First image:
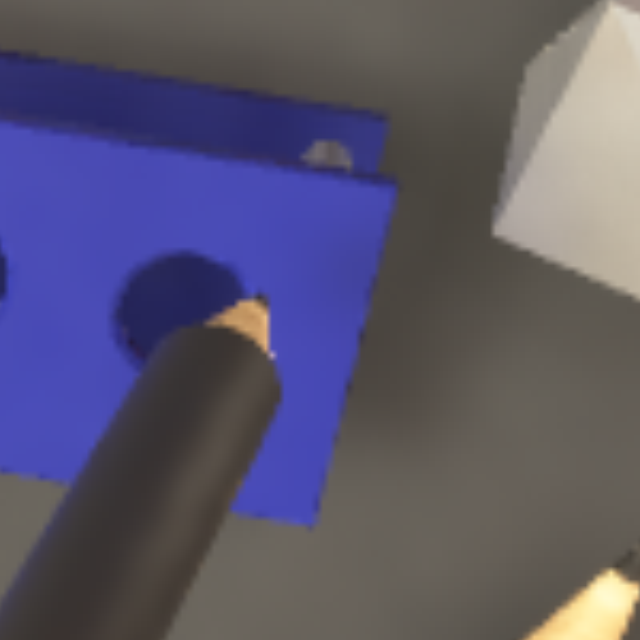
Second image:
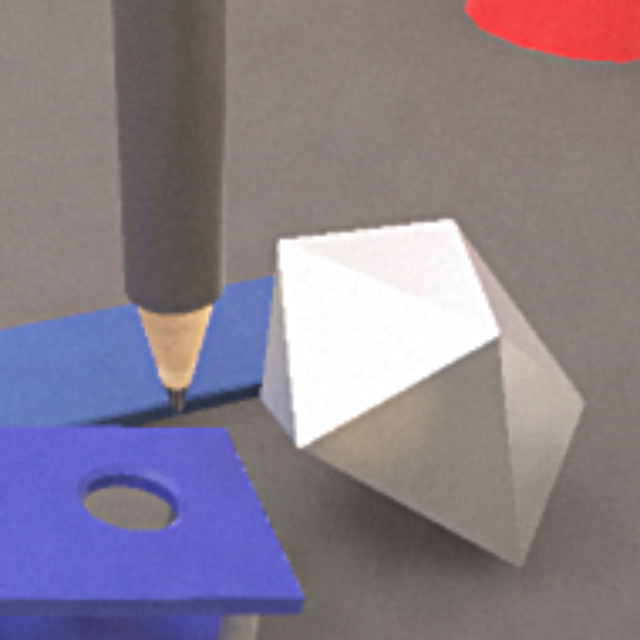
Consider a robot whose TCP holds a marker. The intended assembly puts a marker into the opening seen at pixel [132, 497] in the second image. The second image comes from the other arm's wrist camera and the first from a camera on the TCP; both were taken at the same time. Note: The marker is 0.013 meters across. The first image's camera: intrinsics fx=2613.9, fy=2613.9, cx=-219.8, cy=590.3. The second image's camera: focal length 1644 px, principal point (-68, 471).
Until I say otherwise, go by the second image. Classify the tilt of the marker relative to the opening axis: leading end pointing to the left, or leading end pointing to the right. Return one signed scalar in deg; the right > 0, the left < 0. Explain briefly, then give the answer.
Leading end at (177, 409)
50 mm back along its center line: (170, 84)
If it were straight, that would be at (247, 65)
The difference has a component of 71.3 px to the left
At about 8.37 px/mm, that's 71.3 / 8.37 = 8.5 mm
Its rear end leans asin(8.5 / 50) = 10° that way, so its leading end points to the right
So: 10
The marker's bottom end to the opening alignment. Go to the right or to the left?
Left
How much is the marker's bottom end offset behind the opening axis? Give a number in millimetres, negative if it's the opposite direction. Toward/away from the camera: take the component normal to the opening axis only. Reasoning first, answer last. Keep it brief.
The second image: leading end at (177, 409), opening at (132, 497)
The first image: leading end at (261, 298), opening at (184, 318)
Let g be the gap along the axis, d the offset away from the second image's camera, and s the offset to the right in the second image
s ≈ 3.7 mm
In the second image it looks 13.1 mm out along the axis: 0.82 g + 0.57 d - 0.01 s = 13.1
In the first image it looks -2.2 mm out along the axis: 0.37 g - 0.82 d + 0.43 s = -2.2
Solving: g = 9.7 mm, d = 9.0 mm
So: 9.0
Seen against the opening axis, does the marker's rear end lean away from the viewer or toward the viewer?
Toward
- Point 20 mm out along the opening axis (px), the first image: (180, 394)
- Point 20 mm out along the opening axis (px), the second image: (155, 374)
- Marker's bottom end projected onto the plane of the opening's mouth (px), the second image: (165, 466)
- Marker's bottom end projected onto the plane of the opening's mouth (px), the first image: (260, 263)
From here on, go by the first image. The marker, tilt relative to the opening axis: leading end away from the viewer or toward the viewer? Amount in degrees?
2 degrees toward
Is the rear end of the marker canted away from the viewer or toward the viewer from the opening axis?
Away
